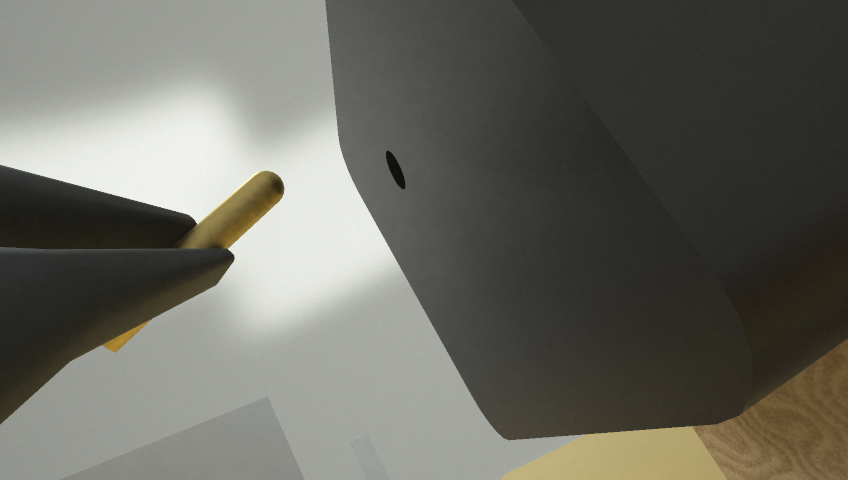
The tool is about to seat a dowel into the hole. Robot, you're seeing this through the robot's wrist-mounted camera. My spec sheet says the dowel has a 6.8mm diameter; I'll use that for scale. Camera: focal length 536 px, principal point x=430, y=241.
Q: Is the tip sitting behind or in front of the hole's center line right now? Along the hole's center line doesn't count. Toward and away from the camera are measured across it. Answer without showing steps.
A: behind
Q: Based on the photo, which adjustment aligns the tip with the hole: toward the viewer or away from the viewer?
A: toward
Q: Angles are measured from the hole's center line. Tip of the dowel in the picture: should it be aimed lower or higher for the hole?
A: lower
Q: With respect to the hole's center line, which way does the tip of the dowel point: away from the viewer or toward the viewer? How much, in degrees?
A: away, 9°
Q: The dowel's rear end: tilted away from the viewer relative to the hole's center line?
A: no
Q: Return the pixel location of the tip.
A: x=278, y=177
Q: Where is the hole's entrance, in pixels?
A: x=395, y=170
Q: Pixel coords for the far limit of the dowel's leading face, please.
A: x=277, y=178
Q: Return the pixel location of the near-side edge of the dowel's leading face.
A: x=280, y=175
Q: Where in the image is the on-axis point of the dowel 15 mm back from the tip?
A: x=219, y=230
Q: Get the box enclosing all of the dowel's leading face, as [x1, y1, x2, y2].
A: [272, 170, 284, 183]
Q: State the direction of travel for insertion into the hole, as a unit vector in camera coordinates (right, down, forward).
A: [0.87, -0.42, 0.27]
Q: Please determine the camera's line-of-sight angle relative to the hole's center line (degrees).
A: 75°
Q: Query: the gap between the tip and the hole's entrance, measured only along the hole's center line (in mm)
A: 20.1 mm
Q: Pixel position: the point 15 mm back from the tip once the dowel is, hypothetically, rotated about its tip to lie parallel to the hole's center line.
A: x=202, y=208
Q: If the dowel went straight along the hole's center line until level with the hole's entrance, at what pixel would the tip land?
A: x=372, y=138
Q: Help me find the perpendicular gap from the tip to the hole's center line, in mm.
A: 10.1 mm
